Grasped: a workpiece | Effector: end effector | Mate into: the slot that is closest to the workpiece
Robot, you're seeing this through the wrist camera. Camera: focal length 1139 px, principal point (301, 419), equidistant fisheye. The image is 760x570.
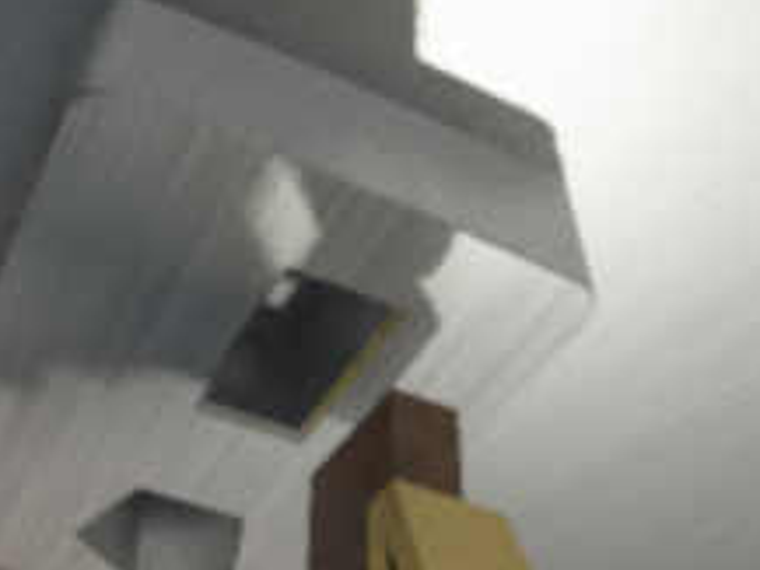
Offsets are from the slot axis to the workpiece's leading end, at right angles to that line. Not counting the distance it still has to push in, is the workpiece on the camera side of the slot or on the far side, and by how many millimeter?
On the far side, 4.9 mm.
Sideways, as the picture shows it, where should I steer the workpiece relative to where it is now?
Further left
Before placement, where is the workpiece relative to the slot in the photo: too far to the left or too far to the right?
It's too far to the right.
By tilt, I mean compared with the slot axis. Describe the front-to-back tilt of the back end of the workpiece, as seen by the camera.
Leaning away from the camera
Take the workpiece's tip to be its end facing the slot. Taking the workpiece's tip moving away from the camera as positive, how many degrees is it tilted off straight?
-4.0°
